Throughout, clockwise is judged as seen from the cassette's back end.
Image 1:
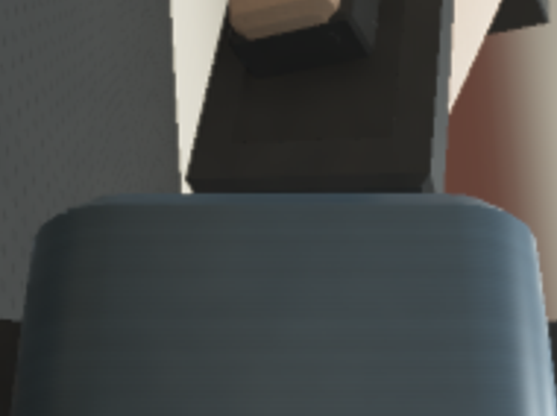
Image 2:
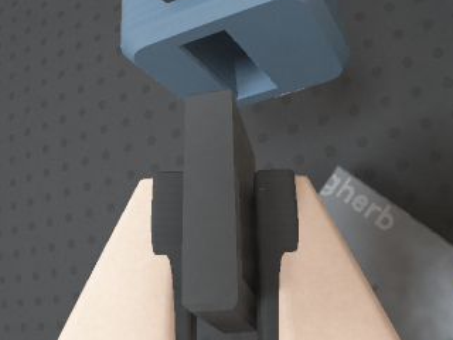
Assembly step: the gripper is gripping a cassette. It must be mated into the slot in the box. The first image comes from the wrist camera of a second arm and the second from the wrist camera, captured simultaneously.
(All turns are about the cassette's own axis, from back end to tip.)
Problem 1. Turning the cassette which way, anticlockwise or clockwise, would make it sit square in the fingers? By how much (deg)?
Clockwise, 11.7°
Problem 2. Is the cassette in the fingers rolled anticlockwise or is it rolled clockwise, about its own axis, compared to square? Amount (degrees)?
Anticlockwise, 11.7°
